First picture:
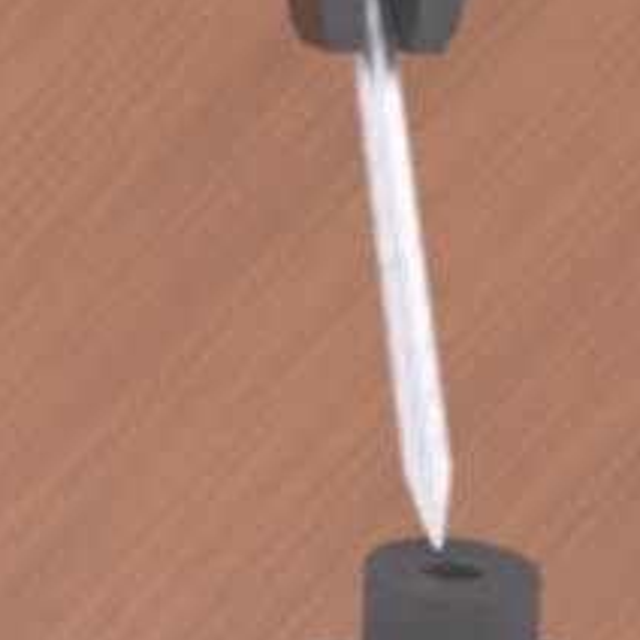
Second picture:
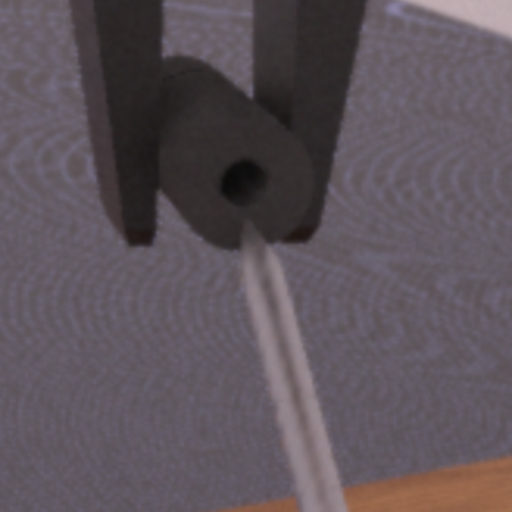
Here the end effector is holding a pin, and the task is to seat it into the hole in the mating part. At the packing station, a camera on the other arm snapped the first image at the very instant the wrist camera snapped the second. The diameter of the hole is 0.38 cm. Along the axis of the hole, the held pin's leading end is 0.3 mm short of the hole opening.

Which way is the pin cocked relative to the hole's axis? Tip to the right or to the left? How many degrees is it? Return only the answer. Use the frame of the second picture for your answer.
Left, 1°
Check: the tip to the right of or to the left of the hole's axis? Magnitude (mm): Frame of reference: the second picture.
0 mm
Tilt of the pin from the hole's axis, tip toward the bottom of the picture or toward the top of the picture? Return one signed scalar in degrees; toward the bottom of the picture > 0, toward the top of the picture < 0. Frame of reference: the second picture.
-33
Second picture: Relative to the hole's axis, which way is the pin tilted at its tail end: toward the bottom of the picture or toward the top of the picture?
Down
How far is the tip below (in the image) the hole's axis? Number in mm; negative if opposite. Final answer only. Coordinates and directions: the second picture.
3
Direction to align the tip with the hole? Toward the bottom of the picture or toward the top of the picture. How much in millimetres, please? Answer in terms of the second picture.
Up, 3 mm
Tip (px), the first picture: [437, 547]
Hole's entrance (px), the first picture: [451, 568]
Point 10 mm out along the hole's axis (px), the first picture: [457, 420]
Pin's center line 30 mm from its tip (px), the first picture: [384, 131]
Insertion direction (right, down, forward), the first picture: [0.01, 0.98, 0.19]
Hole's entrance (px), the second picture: [245, 185]
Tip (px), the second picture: [247, 220]
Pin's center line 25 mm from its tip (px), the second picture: [313, 473]
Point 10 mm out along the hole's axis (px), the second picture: [274, 215]
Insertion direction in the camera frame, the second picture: [-0.04, -0.21, 0.98]
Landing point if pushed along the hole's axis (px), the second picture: [246, 219]
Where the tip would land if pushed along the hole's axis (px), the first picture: [436, 551]
